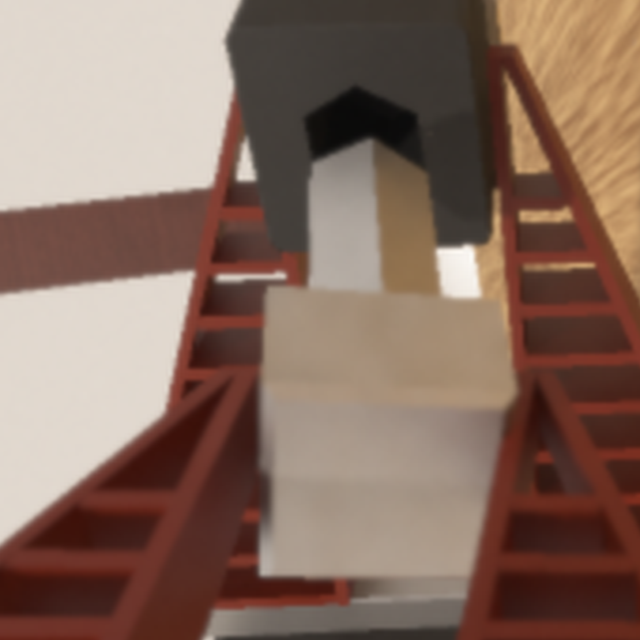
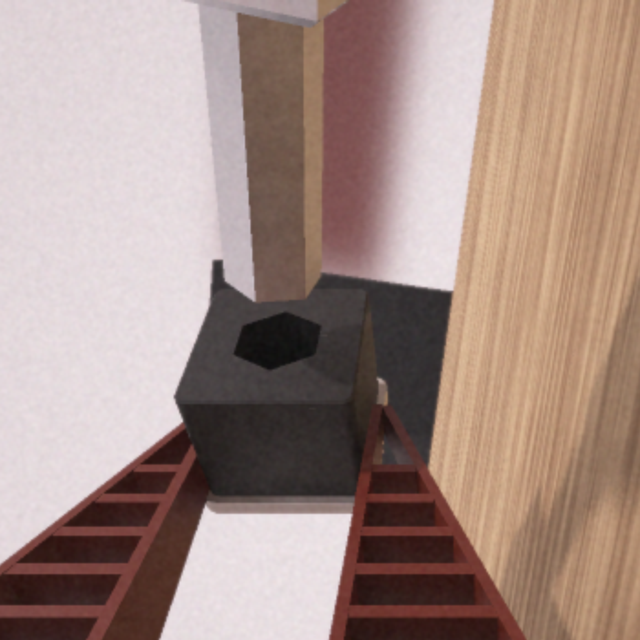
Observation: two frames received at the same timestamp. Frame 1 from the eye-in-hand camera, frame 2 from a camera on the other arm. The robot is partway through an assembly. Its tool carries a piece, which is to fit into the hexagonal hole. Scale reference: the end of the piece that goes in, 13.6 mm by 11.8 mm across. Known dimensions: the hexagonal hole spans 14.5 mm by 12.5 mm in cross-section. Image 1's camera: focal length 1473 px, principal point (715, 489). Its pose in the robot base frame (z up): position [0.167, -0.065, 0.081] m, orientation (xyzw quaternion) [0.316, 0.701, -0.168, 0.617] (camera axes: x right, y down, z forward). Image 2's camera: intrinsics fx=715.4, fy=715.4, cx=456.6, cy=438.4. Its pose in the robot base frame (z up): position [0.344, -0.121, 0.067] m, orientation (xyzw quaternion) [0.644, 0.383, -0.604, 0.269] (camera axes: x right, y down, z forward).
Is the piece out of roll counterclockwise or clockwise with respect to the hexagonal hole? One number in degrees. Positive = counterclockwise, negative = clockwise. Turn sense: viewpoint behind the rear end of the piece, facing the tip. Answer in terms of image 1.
-11
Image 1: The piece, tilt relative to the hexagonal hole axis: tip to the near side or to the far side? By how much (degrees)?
far side, 6°
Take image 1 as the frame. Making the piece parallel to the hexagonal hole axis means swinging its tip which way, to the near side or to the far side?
near side
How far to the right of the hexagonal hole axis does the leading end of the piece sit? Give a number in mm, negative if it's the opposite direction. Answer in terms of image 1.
+1.5
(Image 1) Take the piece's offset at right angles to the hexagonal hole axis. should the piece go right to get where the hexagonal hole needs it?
no
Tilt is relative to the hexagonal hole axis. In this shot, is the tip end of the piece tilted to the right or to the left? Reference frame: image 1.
It's tilted to the left.
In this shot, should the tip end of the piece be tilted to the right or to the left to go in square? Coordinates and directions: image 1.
It should be tilted to the right.
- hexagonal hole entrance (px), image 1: (365, 144)
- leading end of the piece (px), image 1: (368, 197)
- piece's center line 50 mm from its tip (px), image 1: (384, 477)
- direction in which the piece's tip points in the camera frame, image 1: [-0.21, -0.60, 0.77]
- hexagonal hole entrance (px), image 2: (278, 339)
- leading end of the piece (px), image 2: (274, 277)
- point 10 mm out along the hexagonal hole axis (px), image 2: (265, 285)
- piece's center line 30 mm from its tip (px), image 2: (264, 51)
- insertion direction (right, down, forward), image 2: [0.00, 0.68, 0.73]
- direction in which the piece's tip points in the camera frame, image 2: [-0.14, 0.72, 0.68]
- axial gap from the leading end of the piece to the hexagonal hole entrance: 11.5 mm
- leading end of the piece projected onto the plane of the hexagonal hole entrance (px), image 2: (287, 340)
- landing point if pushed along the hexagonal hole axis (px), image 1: (379, 146)
